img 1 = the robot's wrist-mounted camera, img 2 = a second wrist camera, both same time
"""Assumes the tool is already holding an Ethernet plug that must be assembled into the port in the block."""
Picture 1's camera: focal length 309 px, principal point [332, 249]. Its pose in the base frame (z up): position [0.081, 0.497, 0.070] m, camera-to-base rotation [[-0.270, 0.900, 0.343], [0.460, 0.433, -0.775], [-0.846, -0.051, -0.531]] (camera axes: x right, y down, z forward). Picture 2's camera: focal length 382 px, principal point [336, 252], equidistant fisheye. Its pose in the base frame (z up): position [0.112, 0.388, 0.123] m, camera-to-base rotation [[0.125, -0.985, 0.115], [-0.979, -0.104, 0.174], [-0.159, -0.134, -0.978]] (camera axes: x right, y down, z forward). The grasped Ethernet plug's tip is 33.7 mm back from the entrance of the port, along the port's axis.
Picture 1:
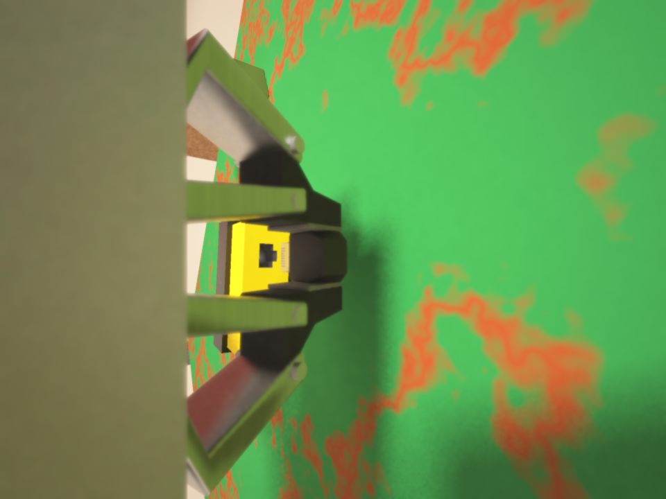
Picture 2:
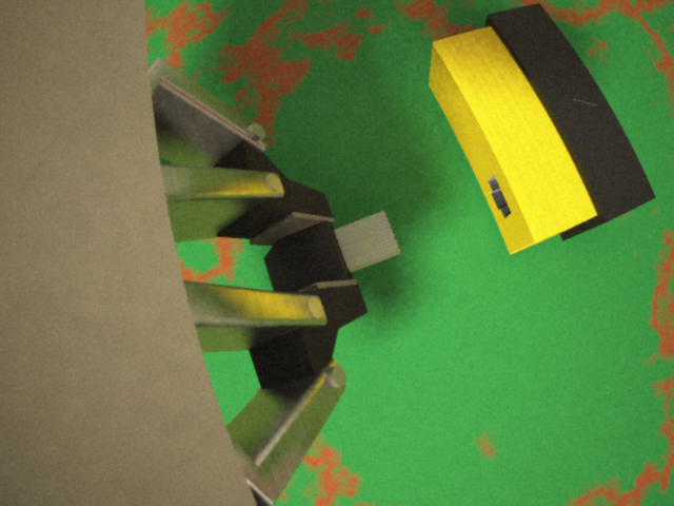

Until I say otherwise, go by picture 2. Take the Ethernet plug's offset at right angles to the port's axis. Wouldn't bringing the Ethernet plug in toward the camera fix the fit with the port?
No

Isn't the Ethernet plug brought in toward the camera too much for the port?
Yes

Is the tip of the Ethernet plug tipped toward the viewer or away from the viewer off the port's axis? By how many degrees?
0°
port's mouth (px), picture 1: [266, 255]
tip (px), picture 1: [288, 257]
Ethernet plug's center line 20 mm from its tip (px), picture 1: [311, 256]
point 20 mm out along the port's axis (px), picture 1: [281, 255]
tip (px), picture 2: [392, 232]
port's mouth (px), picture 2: [499, 196]
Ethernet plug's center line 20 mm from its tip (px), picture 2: [325, 258]
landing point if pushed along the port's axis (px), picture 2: [500, 190]
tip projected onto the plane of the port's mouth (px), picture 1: [260, 257]
